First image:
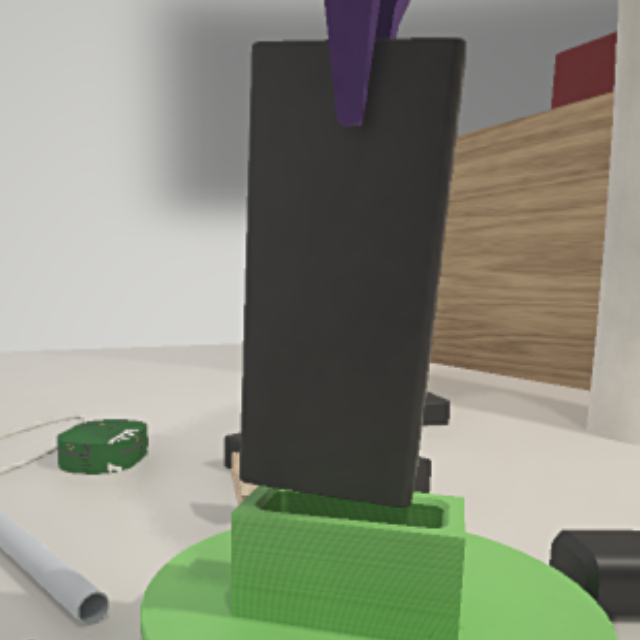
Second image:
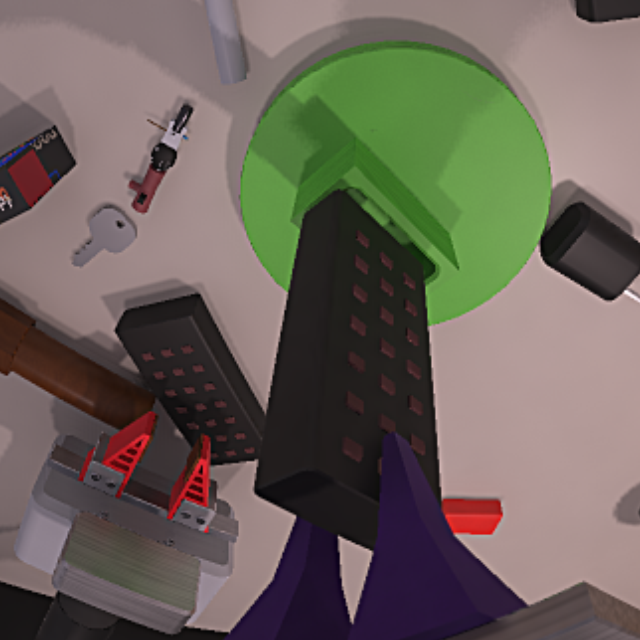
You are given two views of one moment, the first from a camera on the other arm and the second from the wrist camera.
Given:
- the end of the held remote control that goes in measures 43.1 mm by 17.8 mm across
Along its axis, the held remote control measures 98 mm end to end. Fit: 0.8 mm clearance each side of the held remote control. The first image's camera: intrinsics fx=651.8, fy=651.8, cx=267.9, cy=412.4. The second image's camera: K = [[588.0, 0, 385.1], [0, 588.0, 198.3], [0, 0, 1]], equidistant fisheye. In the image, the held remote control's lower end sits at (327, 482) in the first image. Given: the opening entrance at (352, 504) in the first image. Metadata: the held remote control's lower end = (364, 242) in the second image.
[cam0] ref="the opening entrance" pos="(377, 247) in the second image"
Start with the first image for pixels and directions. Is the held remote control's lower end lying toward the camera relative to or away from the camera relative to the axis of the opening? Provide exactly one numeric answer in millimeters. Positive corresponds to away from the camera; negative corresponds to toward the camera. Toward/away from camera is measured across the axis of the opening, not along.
1.1
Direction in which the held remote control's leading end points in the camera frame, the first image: [-0.04, 0.95, 0.31]

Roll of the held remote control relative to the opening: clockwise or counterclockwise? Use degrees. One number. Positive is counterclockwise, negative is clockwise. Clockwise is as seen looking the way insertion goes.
-1

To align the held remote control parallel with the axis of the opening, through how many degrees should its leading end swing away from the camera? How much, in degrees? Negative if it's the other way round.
-6

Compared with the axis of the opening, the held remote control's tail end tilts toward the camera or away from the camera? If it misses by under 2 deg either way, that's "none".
Toward

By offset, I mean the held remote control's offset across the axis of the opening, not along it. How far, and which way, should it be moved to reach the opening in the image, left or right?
6.5 mm right

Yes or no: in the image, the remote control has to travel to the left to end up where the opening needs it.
No
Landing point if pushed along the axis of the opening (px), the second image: (364, 235)
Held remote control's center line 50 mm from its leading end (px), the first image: (342, 283)
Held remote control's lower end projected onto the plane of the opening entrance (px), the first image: (327, 501)
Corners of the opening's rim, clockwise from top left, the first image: (277, 485), (444, 501), (442, 527), (257, 507)
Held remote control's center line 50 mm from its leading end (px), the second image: (360, 355)
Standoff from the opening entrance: 5.2 mm
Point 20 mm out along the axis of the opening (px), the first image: (355, 427)
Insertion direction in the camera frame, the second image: [-0.04, -0.44, 0.90]

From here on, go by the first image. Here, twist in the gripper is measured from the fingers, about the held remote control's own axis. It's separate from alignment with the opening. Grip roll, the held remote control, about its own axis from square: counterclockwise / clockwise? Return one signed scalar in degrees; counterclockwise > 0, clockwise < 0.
0
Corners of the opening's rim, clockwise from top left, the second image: (311, 221), (354, 186), (440, 271), (398, 301)
